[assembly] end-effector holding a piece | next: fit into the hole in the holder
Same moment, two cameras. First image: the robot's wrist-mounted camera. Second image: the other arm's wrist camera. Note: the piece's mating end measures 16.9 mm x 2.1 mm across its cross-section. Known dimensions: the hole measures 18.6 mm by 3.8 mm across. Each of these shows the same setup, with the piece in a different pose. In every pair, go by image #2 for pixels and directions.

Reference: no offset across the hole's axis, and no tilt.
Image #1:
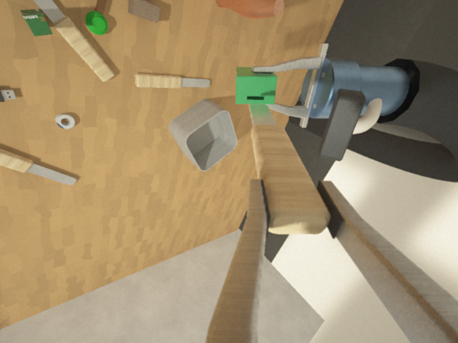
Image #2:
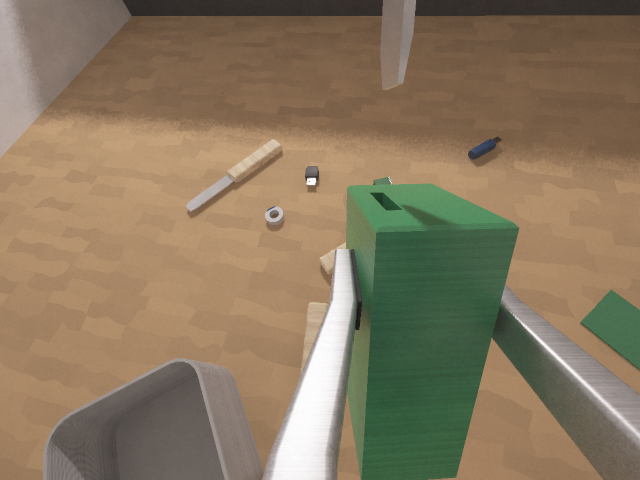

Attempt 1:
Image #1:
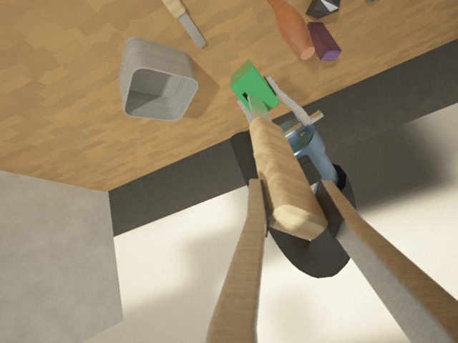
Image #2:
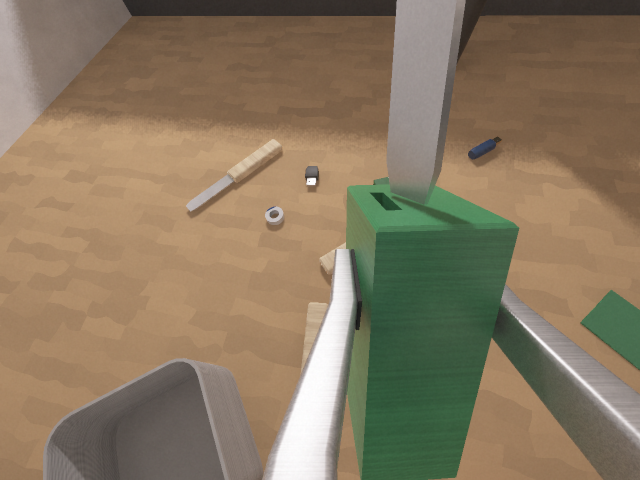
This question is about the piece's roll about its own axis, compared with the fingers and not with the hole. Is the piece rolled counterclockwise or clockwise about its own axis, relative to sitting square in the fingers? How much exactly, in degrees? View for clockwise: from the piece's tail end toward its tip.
26° clockwise

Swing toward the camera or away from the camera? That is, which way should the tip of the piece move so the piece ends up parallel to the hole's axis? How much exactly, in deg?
3° toward

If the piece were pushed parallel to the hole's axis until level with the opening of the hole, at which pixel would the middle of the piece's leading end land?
[407, 200]

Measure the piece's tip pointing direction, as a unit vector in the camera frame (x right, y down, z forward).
[0.02, 0.91, 0.42]

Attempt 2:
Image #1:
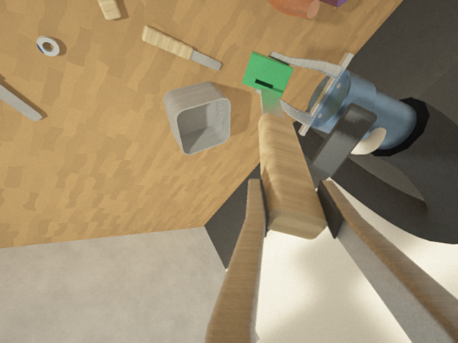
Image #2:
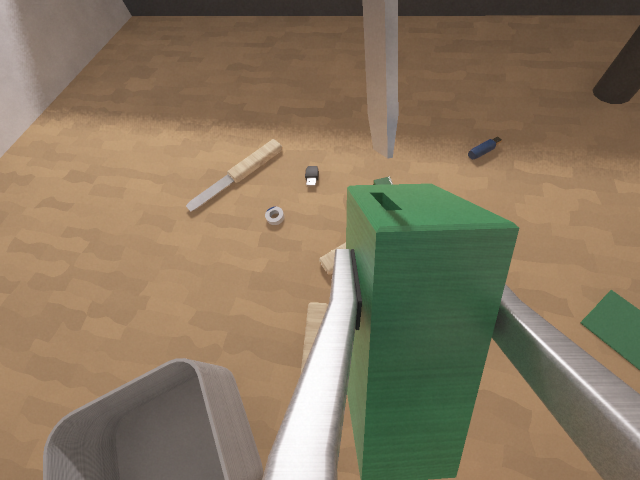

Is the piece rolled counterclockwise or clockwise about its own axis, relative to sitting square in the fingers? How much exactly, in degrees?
16° clockwise

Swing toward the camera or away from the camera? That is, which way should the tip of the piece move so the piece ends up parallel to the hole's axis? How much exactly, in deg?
5° toward

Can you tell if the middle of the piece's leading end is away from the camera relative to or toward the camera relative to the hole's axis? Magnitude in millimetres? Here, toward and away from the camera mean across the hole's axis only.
5.3 mm toward

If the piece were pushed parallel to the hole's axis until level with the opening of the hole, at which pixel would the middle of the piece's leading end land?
[379, 205]

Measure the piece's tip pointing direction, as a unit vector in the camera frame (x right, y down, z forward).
[0.12, 0.89, 0.44]

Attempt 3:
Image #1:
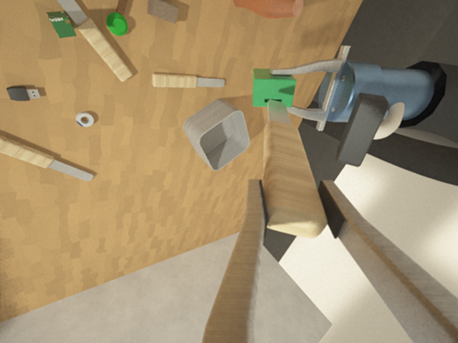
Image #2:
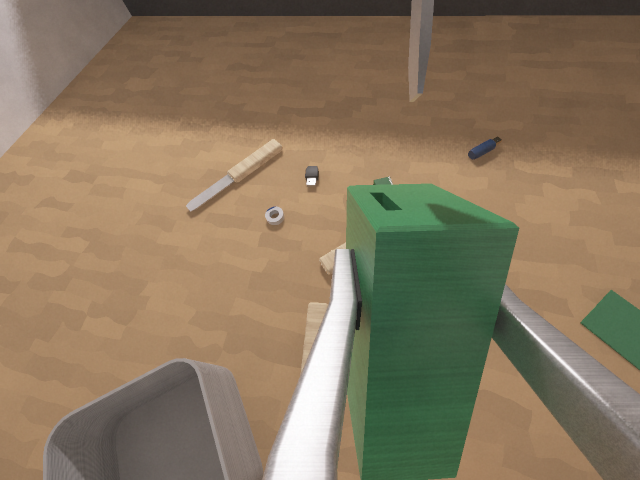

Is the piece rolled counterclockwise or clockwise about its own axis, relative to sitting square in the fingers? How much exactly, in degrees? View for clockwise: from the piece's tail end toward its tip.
12° clockwise

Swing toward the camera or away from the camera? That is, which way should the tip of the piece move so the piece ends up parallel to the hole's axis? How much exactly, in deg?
4° away

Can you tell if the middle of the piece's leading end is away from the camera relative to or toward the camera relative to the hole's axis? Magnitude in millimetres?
1.4 mm away

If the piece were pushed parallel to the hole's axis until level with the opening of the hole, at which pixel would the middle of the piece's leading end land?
[405, 199]

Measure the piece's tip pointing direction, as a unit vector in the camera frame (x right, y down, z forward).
[0.03, 0.95, 0.31]

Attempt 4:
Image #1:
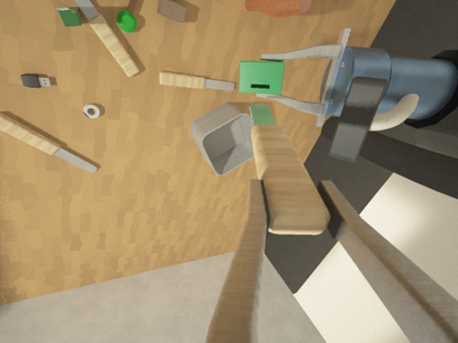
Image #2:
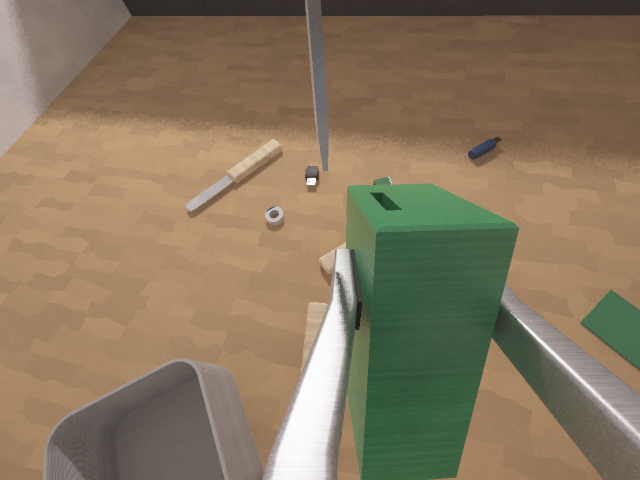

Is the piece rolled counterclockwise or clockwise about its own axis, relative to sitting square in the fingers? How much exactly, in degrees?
0°

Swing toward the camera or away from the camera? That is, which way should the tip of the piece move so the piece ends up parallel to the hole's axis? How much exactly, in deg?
12° toward

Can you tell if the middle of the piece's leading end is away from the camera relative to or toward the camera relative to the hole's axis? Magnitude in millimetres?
2.4 mm toward

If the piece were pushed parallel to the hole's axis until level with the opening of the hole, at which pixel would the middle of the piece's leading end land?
[324, 201]

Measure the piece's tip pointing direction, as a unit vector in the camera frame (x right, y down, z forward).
[0.07, 0.83, 0.55]

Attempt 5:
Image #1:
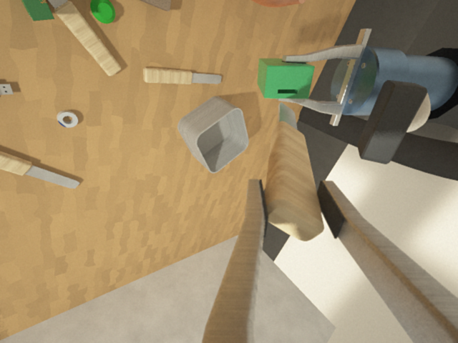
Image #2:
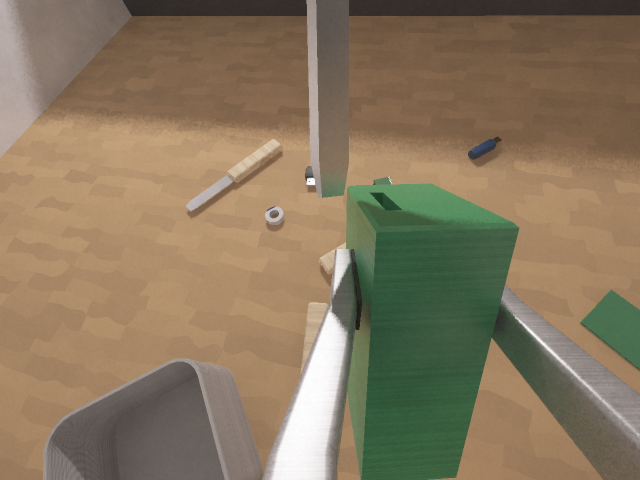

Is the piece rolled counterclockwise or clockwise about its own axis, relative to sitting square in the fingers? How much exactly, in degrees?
30° clockwise

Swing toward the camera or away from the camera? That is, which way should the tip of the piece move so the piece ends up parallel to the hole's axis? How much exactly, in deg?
11° away

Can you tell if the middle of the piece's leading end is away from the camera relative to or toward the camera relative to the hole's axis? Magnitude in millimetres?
3.1 mm toward

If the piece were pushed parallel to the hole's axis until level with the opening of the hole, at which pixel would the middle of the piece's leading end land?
[331, 202]

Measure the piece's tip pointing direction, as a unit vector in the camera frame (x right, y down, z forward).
[0.02, 0.98, 0.20]
